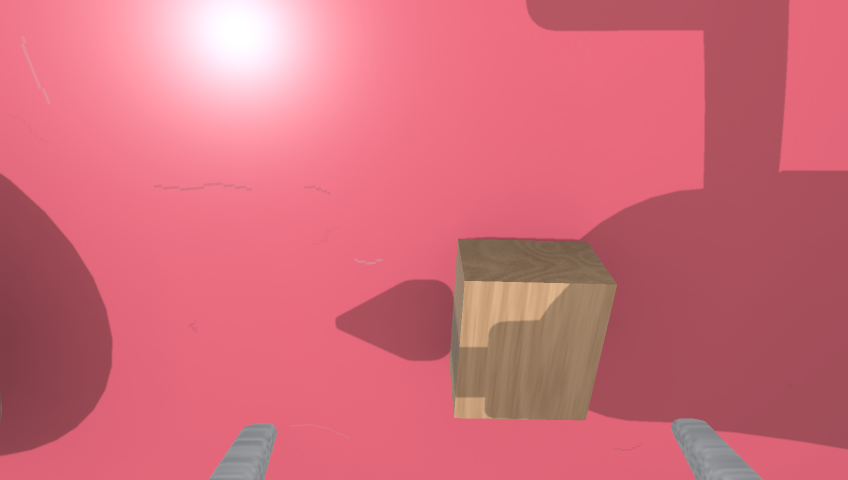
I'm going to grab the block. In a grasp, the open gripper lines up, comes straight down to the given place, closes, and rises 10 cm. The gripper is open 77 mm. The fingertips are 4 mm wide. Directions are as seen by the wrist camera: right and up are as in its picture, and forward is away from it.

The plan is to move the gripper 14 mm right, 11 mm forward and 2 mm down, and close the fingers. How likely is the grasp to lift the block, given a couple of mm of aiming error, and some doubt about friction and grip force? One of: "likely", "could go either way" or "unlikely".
unlikely
